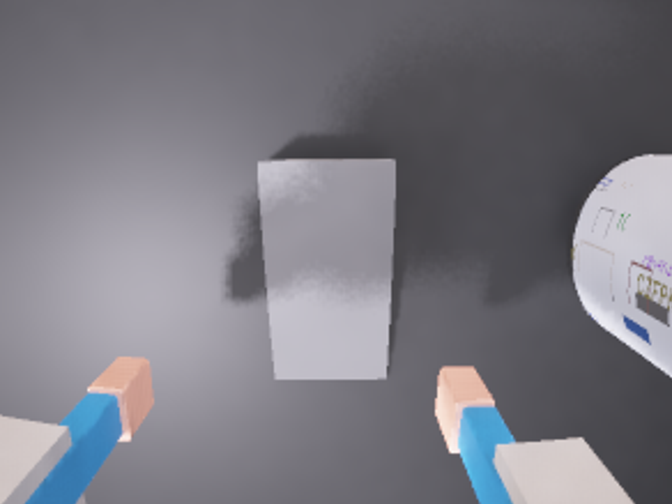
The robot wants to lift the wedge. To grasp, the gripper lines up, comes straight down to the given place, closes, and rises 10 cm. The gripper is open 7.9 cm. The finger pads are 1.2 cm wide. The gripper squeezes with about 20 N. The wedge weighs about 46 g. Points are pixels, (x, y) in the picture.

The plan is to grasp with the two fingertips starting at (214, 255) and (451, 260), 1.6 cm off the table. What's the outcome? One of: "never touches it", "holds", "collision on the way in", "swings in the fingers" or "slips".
holds
